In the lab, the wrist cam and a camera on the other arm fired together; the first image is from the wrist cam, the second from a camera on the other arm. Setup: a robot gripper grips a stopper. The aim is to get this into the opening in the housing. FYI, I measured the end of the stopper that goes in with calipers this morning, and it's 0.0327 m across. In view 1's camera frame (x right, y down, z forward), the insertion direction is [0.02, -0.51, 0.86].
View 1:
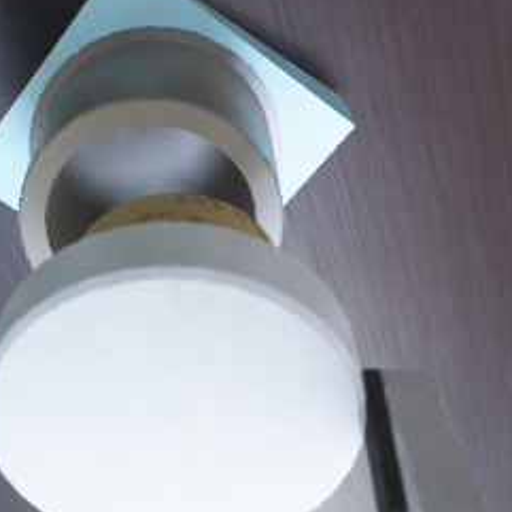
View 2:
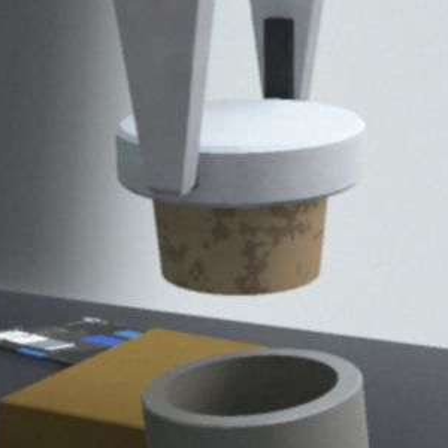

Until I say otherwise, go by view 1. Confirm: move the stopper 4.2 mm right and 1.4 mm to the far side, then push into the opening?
No. That move goes the wrong way. Swing the stopper's rear end 6.3° to the near side, pivoting on its leading end. Move the stopper 4.2 mm left and 1.4 mm to the far side. Then push it straight in.
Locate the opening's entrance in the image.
(150, 225)
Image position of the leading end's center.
(176, 285)
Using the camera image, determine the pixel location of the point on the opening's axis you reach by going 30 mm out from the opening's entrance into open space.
(143, 325)
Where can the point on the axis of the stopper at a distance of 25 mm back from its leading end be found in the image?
(172, 406)
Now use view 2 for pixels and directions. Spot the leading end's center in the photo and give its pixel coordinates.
(240, 270)
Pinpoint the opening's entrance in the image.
(250, 383)
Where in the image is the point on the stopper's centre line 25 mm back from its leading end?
(238, 141)
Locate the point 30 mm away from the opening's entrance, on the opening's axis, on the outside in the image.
(232, 231)
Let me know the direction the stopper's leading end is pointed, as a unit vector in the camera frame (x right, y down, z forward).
[0.04, 0.96, 0.27]
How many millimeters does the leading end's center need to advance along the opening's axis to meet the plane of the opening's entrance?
21.2 mm
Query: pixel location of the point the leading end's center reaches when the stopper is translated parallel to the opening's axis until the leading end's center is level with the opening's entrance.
(252, 375)
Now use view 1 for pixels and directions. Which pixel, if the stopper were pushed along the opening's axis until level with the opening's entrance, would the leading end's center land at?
(177, 218)
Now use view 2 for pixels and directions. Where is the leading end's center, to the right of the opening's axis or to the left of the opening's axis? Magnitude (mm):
Right, 0.6 mm
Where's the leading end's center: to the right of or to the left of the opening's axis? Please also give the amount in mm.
Right, 0.6 mm
